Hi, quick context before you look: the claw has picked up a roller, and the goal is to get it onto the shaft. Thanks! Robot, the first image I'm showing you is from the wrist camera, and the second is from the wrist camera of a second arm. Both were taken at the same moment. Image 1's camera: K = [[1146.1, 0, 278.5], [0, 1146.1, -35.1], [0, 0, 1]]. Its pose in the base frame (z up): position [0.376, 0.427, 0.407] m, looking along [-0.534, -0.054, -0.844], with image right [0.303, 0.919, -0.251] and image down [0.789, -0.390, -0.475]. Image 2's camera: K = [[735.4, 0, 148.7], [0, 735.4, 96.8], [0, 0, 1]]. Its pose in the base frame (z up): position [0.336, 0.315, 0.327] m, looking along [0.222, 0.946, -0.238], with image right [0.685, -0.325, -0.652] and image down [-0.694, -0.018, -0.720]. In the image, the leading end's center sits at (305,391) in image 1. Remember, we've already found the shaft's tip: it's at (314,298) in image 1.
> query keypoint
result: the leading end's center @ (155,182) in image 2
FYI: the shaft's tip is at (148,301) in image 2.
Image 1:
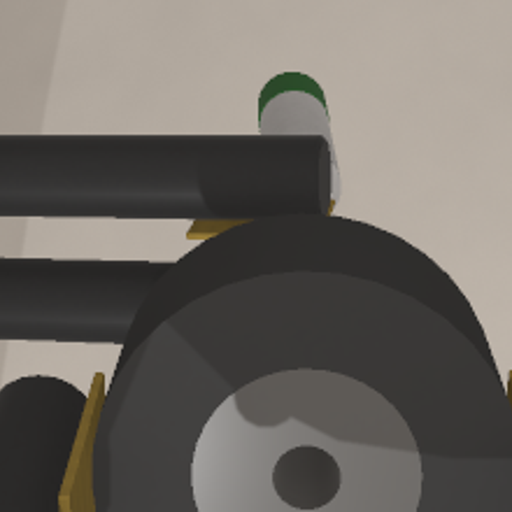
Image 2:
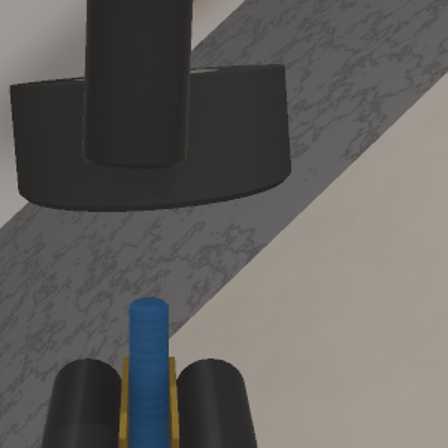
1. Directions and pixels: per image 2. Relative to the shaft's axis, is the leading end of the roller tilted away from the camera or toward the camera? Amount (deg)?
Away, 2°
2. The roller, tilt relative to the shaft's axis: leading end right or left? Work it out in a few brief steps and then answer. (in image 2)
Leading end at (155,182)
10 mm back along its center line: (149,108)
If it were straight, that would be at (154,107)
The difference has a component of 5.4 px left
At about 7.54 px/mm, that's 5.4 / 7.54 = 0.7 mm
Its tail end leans asin(0.7 / 10) = 4° that way, so its leading end points right
So: Right
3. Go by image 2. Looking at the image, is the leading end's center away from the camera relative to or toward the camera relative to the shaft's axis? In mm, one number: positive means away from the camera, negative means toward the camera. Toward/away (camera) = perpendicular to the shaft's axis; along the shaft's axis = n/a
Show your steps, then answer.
Image 2: leading end at (155,182), shaft at (148,301)
Image 1: leading end at (305,391), shaft at (314,298)
Let g be the gap along the axis, d the offset away from image 2's camera, and s the offset to the right in image 2
s ≈ 0.9 mm
In image 2 it looks 15.3 mm out along the axis: 0.96 g + 0.29 d = 15.3
In image 1 it looks -1.9 mm across the axis (right is positive): 1.0 d - 0.05 s = -1.9
Solving: g = 16.5 mm, d = -1.9 mm
So: -1.9
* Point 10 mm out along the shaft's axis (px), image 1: (320,345)
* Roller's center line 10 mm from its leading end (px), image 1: (306,448)
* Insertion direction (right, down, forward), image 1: [-0.03, -0.20, 0.98]
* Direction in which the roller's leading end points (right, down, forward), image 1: [0.02, -0.13, 0.99]
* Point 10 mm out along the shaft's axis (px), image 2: (148,228)
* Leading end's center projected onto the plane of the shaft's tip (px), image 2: (155,305)
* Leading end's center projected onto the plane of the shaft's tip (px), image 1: (298,306)
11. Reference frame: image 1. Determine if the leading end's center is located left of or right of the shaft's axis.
Left
